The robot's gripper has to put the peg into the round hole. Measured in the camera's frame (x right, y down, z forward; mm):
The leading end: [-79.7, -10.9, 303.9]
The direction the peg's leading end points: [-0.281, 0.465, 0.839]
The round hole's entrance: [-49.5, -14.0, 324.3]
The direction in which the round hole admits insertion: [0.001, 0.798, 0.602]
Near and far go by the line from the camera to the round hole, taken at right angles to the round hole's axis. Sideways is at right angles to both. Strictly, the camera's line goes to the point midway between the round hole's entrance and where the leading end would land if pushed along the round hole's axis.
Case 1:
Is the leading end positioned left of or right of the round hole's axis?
left
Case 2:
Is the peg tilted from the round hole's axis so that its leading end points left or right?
left
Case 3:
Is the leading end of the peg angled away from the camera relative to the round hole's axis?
yes
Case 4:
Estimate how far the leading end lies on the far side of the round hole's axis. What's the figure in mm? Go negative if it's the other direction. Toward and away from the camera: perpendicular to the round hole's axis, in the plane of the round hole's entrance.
-10
